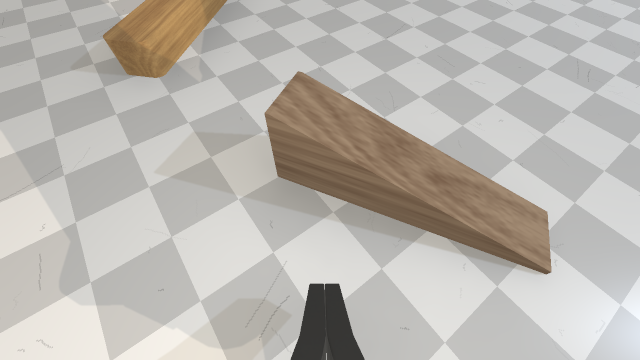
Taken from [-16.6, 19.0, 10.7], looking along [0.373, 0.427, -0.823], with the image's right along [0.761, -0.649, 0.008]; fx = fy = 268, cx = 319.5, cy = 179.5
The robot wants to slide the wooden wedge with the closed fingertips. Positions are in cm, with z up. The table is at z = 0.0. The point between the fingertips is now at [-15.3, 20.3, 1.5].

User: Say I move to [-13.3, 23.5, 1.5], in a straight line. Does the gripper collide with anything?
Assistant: No

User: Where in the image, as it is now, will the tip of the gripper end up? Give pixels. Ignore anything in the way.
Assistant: [309, 197]
